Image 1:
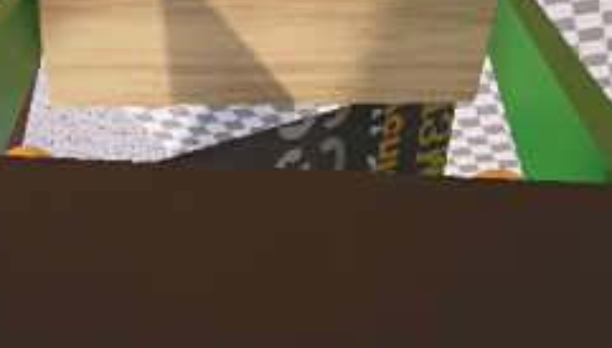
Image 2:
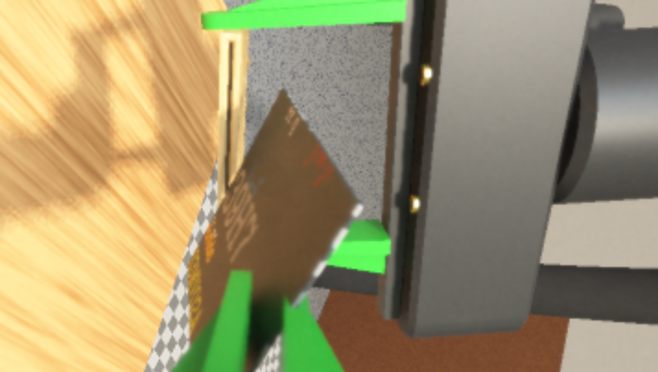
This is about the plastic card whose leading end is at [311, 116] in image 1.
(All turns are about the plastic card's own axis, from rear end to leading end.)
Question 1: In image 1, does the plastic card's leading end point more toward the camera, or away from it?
toward
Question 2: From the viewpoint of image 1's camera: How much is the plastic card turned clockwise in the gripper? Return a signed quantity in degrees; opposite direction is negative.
-26
